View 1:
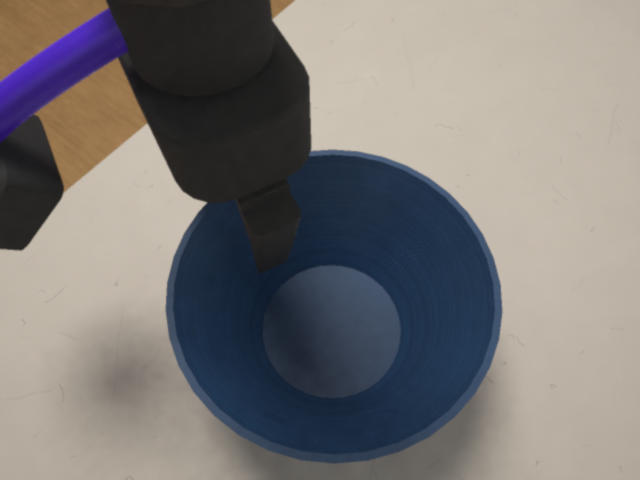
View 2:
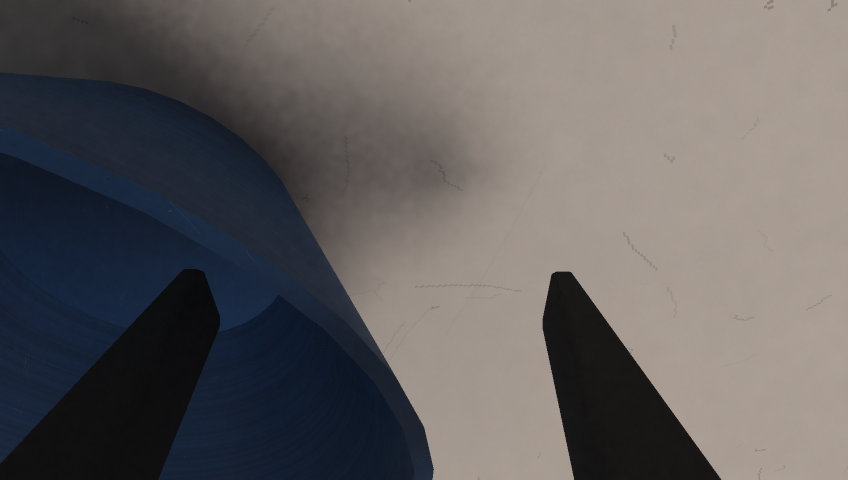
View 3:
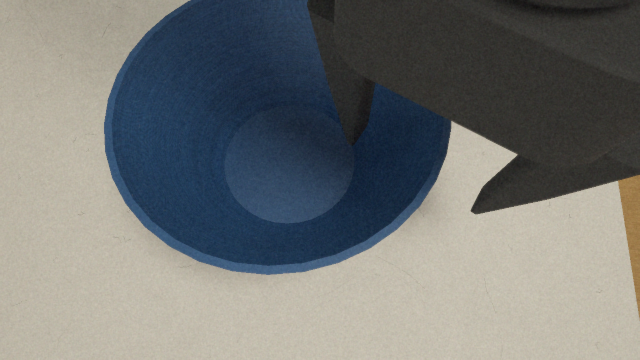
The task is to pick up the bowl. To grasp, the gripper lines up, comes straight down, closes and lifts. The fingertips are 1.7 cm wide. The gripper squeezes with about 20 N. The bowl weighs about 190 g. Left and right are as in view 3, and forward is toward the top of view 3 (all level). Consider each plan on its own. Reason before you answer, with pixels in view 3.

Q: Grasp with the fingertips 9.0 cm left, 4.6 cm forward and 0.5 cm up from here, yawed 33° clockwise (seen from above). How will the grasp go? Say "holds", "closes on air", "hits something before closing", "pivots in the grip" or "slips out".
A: Open fingertips: (224, 42) and (266, 134)
Their height above the table: 4.8 cm
Way in: a finger hits the bowl at (206, 33).
Answer: hits something before closing

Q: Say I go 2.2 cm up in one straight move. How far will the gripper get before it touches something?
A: Path of the gripper's tip: (416, 166) to (427, 146)
Height above the table: 4.3 cm to 6.5 cm
Nothing is in the way.
Answer: All the way

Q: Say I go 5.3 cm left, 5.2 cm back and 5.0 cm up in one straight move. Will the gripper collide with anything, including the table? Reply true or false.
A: Path of the gripper's tip: (416, 166) to (309, 243)
Height above the table: 4.3 cm to 9.3 cm
Nothing is in the way.
Answer: false

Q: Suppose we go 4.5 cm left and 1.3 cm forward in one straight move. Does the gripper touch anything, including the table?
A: Path of the gripper's tip: (416, 166) to (327, 144)
Height above the table: 4.3 cm to 4.3 cm
After 2.5 cm, a finger hits the bowl at (436, 176).
Answer: Yes
